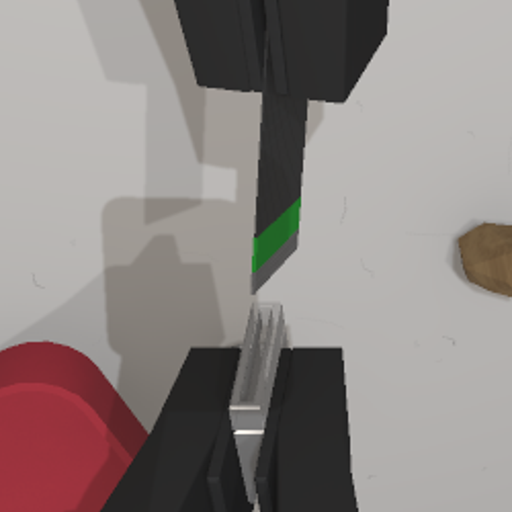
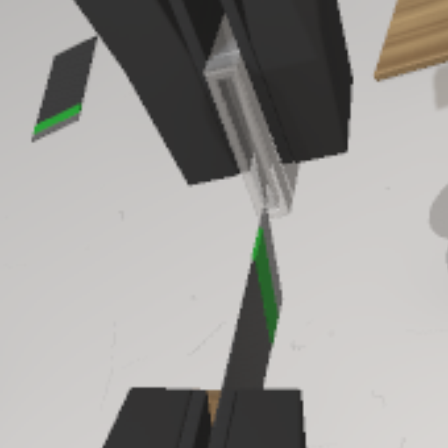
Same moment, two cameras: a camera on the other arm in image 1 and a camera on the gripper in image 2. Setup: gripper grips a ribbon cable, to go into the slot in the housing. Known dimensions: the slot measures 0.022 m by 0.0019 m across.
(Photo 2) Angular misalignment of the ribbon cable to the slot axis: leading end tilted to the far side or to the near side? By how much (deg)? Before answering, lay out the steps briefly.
If it were straight, the ribbon cable would be seen about 34° from end-on
It's seen about 50° from end-on
Its tail end leans 50 - 34 = 16° to the far side, so its leading end points to the near side
=> 16 degrees to the near side
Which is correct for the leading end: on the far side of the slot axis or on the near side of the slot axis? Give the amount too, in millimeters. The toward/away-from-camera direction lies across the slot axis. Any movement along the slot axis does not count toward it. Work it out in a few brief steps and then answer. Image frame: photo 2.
Photo 2: leading end at [273, 255], slot at [248, 147]
Photo 1: leading end at [275, 270], slot at [256, 351]
Let g be the gap along the axis, d the offset away from photo 2's camera, and s the offset to the right in photo 2
s ≈ 7.2 mm
In photo 2 it looks 14.7 mm out along the axis: 0.49 g + 0.87 d - 0.03 s = 14.7
In photo 1 it looks 13.1 mm out along the axis: 0.74 g + 0.49 d + 0.47 s = 13.1
Solving: g = 2.8 mm, d = 15.5 mm
=> 15.5 mm to the far side
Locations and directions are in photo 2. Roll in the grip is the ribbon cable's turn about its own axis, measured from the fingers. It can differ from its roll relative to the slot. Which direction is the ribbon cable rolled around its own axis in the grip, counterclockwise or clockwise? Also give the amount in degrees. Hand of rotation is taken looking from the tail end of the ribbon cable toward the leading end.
1 degree counterclockwise
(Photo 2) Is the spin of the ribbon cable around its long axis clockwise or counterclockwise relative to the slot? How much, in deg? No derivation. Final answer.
13 degrees clockwise
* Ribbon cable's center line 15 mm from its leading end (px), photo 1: [280, 187]
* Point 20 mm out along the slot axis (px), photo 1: [238, 252]
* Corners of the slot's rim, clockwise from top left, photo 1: [259, 306], [271, 306], [252, 400], [239, 400]
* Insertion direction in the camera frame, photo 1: [0.00, 0.73, 0.68]
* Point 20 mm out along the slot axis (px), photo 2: [229, 218]
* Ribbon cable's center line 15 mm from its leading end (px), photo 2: [256, 331]
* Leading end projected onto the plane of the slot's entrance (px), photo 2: [275, 245]
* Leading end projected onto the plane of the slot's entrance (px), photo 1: [277, 283]
